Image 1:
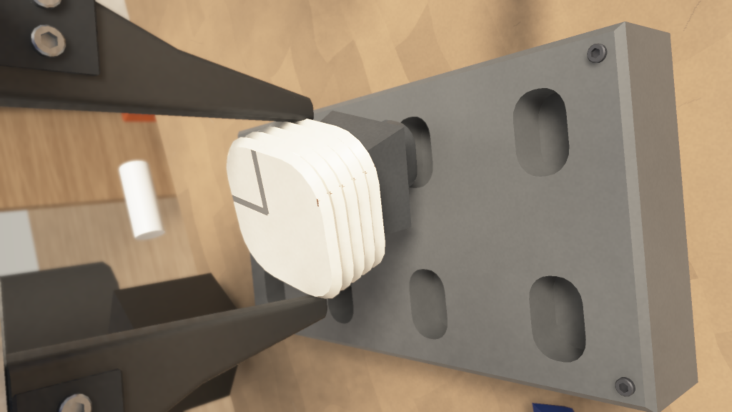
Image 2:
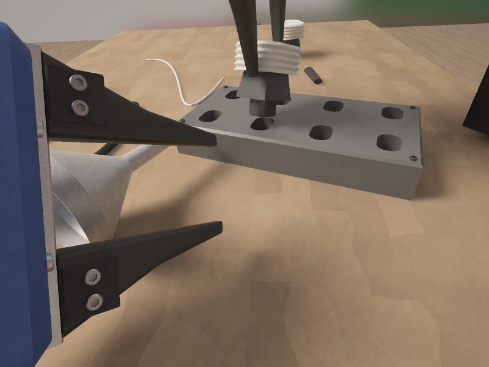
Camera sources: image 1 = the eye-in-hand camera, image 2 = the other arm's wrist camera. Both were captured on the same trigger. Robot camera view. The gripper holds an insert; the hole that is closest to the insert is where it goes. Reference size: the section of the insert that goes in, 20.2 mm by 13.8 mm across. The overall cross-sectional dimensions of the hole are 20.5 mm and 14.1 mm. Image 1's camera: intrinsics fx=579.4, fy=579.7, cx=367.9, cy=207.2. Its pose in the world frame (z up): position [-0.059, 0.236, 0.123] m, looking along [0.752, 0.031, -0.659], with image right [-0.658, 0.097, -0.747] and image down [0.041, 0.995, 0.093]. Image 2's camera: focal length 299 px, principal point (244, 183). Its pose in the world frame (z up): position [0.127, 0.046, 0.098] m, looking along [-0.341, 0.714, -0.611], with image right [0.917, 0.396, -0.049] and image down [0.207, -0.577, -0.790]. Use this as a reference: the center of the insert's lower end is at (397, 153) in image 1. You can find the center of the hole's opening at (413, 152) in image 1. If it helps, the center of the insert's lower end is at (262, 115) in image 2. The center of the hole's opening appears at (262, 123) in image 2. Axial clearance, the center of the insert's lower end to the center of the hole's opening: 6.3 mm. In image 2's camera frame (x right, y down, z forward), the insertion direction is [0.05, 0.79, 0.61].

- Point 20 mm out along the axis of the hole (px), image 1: (361, 154)
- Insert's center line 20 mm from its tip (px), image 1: (349, 181)
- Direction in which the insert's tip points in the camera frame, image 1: [0.66, -0.42, 0.62]
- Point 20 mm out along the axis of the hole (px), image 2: (261, 96)
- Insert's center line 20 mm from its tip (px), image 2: (265, 85)
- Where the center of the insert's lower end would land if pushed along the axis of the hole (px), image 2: (262, 123)
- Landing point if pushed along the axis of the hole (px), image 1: (413, 152)
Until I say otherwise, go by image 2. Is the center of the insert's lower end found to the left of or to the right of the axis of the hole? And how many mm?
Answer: 0 mm
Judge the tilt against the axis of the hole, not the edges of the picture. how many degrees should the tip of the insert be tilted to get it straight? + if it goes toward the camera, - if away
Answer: -19°
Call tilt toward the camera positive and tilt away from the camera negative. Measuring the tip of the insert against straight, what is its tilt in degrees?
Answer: +19°
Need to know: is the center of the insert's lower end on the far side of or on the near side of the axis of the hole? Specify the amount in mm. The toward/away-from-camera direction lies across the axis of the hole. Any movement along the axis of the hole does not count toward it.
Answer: 0 mm
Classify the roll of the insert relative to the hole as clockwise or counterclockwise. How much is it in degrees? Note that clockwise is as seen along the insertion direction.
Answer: 20 degrees clockwise
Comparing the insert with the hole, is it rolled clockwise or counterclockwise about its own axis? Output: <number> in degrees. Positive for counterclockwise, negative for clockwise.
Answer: -20
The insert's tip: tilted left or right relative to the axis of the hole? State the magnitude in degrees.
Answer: 7 degrees left
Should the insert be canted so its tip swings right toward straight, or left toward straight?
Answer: Right
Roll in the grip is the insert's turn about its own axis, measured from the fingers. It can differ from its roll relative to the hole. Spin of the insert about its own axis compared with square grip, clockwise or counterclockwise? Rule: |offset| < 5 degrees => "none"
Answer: Clockwise
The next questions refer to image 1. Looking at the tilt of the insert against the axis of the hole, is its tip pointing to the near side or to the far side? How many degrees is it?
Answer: 2 degrees to the far side
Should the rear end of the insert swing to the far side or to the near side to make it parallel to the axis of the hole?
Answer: Far side
